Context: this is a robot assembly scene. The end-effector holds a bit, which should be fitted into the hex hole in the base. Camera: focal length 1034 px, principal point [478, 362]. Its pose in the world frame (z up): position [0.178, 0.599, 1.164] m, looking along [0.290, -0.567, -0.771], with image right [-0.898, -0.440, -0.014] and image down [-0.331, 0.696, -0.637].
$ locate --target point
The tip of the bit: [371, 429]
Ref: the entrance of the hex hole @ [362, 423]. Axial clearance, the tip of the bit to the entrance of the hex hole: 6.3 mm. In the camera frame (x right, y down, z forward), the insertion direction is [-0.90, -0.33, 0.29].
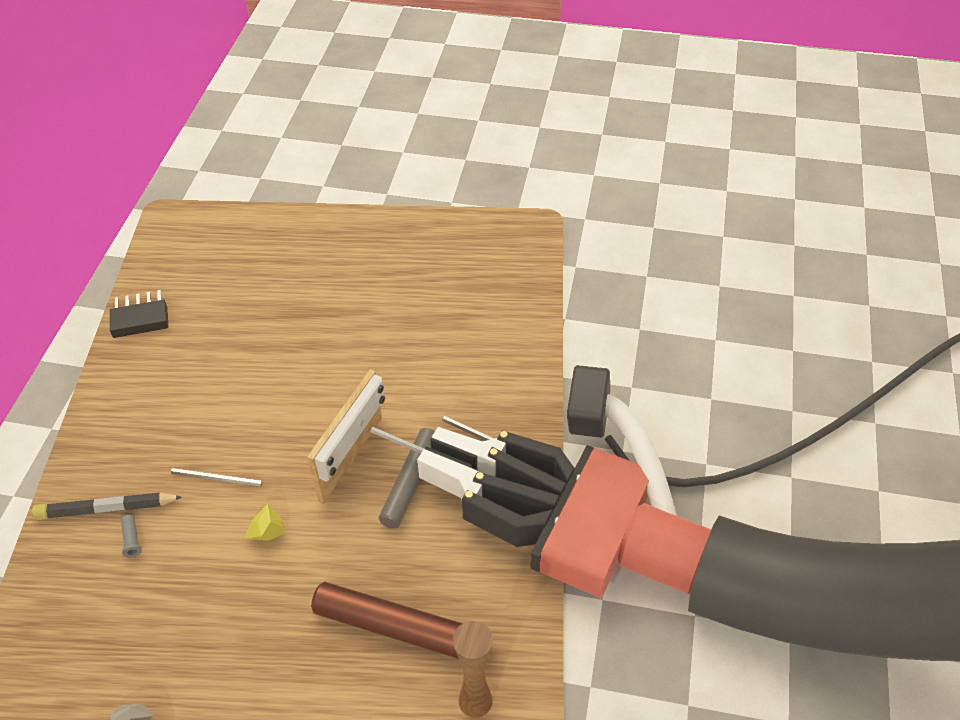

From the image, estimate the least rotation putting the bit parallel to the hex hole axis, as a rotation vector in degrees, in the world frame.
[0, 13, -7]
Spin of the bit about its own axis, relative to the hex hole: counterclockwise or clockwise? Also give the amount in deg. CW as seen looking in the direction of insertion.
Unclear from this view: somewhere between 33 deg clockwise and 37 deg counterclockwise. I'd look again from closer, or from another side.
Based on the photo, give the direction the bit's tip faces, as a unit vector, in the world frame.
[0.97, 0.11, 0.23]
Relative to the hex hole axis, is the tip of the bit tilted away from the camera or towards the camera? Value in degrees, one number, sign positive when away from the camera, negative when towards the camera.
-15
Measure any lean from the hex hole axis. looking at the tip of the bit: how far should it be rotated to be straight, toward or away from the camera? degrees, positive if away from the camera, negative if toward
+15°
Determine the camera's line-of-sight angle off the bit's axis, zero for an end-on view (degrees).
84 deg
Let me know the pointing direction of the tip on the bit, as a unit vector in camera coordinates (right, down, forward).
[-0.92, -0.39, 0.04]
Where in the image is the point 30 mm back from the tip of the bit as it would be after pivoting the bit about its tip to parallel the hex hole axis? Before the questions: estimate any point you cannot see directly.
[411, 445]
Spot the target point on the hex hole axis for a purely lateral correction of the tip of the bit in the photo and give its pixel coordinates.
[371, 426]
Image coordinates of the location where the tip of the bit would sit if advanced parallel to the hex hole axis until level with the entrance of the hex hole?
[362, 425]
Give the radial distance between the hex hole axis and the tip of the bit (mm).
2.9 mm
